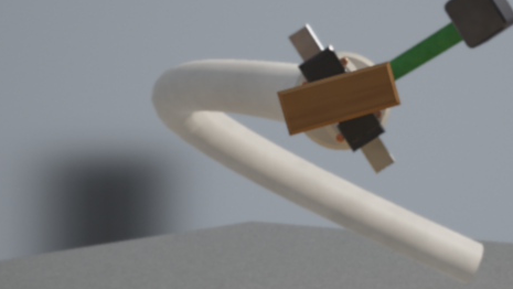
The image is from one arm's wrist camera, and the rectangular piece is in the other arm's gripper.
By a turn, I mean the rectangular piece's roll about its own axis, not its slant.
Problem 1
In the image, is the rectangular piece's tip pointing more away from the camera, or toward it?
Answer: Toward
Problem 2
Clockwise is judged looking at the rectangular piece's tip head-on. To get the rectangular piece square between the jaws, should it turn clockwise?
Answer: No
